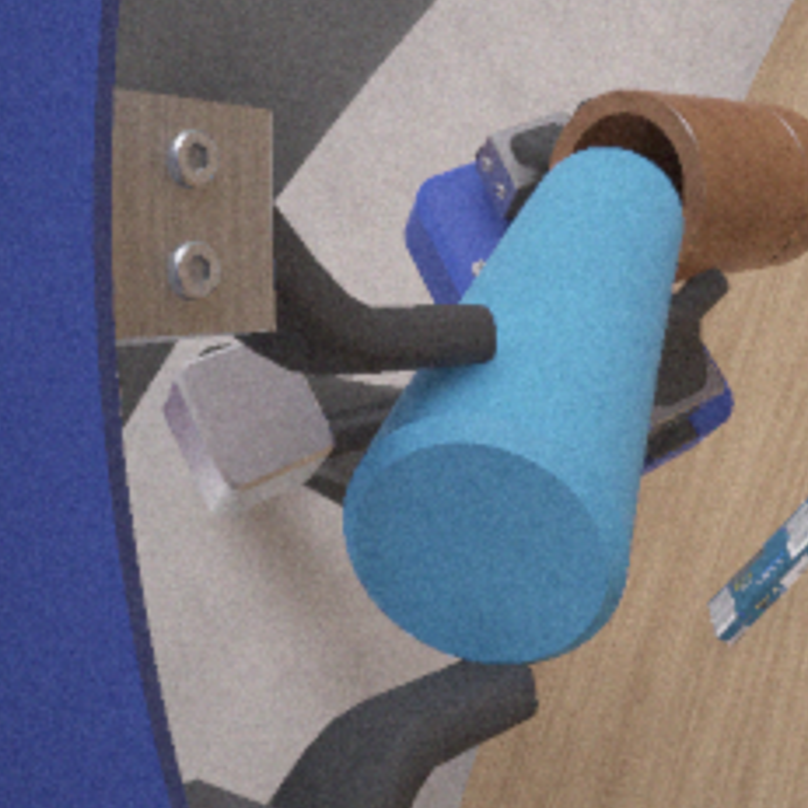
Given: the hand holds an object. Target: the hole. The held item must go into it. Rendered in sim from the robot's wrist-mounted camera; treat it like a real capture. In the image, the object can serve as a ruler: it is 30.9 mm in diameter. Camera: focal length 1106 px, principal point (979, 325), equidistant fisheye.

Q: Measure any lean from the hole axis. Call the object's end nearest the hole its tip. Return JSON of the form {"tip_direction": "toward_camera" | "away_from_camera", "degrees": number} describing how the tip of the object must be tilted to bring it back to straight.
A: {"tip_direction": "toward_camera", "degrees": 30}

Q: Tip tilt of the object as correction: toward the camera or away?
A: As correction, the tip should be tilted 30° toward the camera.

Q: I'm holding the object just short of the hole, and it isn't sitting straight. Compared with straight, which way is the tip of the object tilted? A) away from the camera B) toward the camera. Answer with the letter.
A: A

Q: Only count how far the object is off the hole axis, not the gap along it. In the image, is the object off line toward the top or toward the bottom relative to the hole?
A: Toward the bottom

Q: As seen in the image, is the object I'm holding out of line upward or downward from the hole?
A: downward

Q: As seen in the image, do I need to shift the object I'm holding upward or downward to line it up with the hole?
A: upward

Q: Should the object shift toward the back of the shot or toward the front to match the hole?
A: Toward the back

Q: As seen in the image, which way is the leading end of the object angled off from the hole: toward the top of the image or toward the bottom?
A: top
